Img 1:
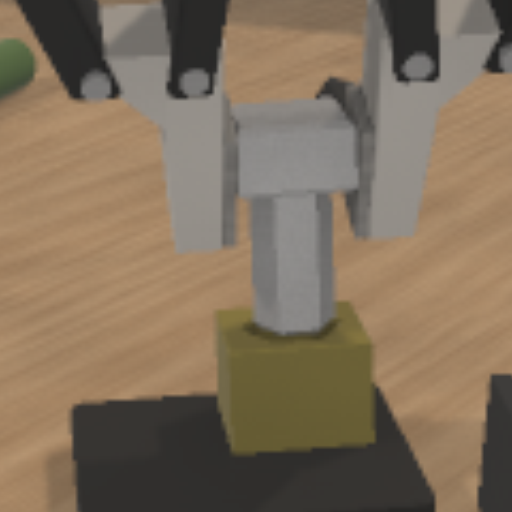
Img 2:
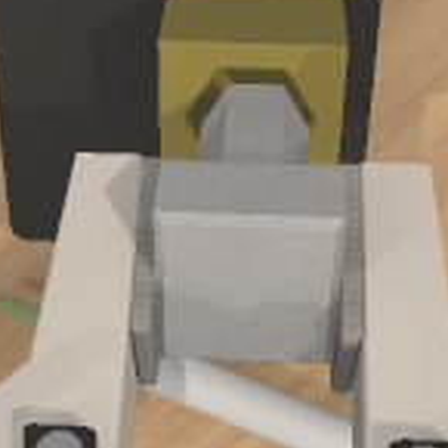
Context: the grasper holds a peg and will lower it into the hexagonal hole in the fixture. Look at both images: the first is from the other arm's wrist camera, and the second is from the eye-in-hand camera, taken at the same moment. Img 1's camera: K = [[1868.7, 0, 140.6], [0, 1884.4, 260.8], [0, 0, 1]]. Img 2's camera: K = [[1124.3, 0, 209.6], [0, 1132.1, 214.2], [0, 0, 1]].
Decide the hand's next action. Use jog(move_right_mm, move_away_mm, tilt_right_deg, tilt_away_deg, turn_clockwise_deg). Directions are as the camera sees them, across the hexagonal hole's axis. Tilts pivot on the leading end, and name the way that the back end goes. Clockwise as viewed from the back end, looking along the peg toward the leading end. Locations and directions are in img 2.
jog(-0.6, -0.2, 0, 0, 0)
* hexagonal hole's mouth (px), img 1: (291, 325)
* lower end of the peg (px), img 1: (295, 323)
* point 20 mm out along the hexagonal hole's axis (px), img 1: (288, 212)
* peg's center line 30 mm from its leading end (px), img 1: (288, 153)
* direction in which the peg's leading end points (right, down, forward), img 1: [0.06, 0.95, 0.30]
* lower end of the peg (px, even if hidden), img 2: (255, 122)
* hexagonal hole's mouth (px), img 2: (250, 120)
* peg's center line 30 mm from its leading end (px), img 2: (248, 257)
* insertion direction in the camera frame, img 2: [0.05, -0.57, 0.82]
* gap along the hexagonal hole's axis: 0.2 mm
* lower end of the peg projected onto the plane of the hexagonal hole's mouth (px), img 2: (255, 121)
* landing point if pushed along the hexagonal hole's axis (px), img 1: (295, 325)
